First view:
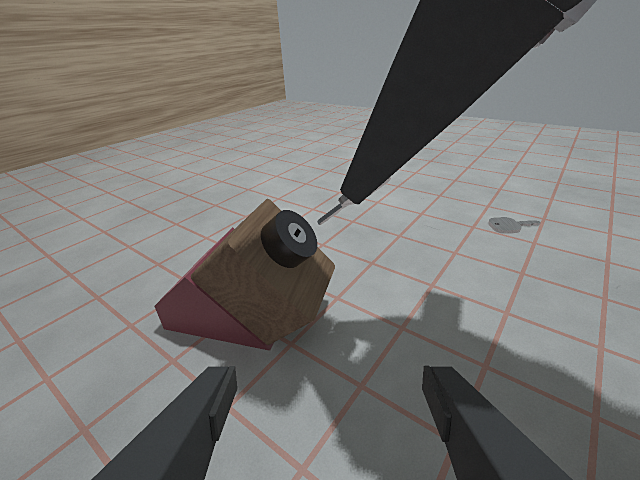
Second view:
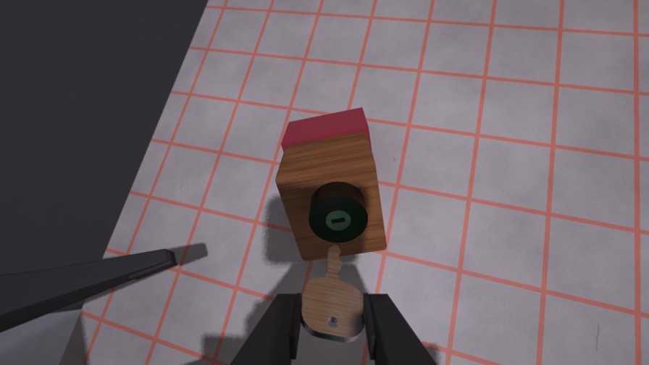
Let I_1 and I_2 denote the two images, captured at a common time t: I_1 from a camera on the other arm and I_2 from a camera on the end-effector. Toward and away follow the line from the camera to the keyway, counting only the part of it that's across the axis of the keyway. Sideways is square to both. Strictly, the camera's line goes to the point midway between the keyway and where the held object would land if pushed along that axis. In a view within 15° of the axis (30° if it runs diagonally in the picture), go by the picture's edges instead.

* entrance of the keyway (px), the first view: (297, 232)
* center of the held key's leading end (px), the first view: (319, 223)
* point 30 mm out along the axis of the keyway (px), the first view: (337, 201)
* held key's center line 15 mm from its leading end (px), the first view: (339, 207)
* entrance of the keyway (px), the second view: (338, 220)
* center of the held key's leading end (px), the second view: (335, 246)
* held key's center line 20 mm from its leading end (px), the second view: (333, 283)
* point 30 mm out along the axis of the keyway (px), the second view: (339, 267)
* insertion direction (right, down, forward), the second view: [0.02, -0.51, 0.86]
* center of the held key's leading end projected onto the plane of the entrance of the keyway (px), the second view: (334, 225)
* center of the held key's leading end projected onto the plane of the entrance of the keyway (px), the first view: (299, 238)
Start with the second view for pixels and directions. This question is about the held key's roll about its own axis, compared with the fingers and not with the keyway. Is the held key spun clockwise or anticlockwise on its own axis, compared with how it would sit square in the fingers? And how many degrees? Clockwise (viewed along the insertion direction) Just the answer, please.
14° clockwise
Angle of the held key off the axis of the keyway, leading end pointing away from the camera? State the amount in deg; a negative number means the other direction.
-1
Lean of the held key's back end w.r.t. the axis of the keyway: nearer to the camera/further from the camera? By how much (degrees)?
1° further
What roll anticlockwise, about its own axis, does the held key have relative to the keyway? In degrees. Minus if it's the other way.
-25
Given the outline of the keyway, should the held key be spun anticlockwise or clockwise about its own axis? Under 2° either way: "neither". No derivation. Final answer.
anticlockwise
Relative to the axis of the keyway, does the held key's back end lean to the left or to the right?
left
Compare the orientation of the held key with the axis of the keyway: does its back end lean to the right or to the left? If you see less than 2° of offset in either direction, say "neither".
left
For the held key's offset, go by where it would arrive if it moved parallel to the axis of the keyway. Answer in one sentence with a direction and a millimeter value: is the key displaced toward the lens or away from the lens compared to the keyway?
It is displaced 3 mm away from the lens.
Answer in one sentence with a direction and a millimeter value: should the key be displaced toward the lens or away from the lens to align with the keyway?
It should be displaced 3 mm toward the lens.
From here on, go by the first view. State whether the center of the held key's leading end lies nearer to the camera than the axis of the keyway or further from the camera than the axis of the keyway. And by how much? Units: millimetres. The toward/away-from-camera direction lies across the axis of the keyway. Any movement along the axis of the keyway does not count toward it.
2 mm nearer
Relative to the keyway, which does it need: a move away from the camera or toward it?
away
